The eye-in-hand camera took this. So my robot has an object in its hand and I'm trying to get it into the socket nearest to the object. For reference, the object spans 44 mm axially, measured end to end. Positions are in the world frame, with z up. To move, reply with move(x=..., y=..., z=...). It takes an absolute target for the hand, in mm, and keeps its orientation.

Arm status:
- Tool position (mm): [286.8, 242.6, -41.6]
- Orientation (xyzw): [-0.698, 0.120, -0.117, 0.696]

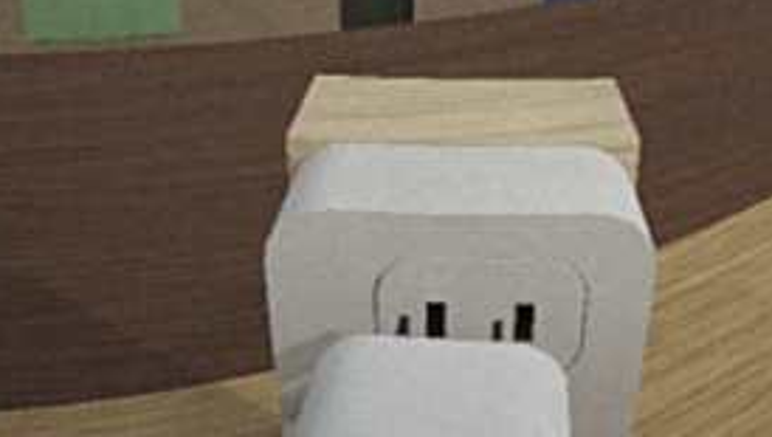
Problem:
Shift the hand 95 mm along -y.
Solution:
move(x=286.8, y=147.6, z=-41.6)
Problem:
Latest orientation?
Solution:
[-0.698, 0.120, -0.117, 0.696]
